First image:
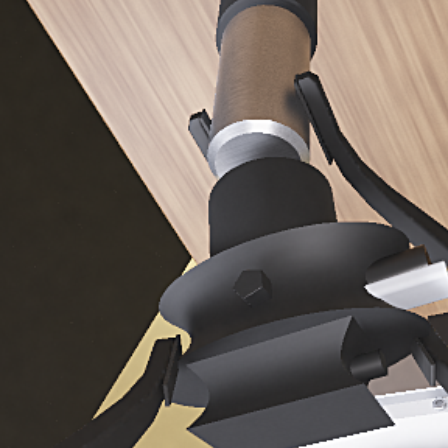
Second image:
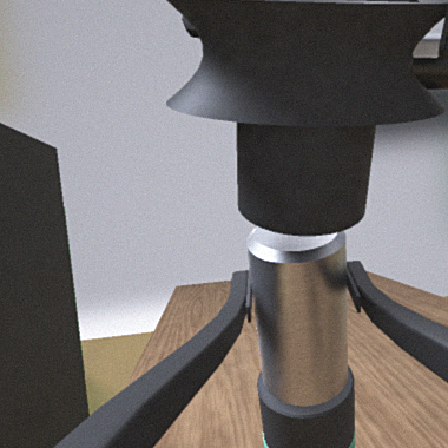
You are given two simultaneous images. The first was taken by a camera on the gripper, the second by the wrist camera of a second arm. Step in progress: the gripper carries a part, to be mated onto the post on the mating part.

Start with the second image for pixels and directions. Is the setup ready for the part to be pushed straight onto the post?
Not yet. Swing the part's rear end 6° to the left and 2° further from the camera, pivoting on its leading end. Shift the part 1.8 mm to the left and 4.4 mm further from the camera. Then guide it straight on.
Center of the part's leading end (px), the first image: (270, 202)
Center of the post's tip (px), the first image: (258, 166)
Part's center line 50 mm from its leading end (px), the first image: (288, 391)
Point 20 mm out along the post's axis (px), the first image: (253, 229)
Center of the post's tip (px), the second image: (295, 230)
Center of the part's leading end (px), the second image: (301, 205)
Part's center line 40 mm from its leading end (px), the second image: (311, 17)
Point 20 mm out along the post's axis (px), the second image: (290, 152)
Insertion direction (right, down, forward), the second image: [0.07, 0.88, 0.47]
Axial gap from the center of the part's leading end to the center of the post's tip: 8.5 mm
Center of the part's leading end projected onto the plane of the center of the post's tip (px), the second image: (303, 238)
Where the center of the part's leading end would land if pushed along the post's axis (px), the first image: (271, 176)
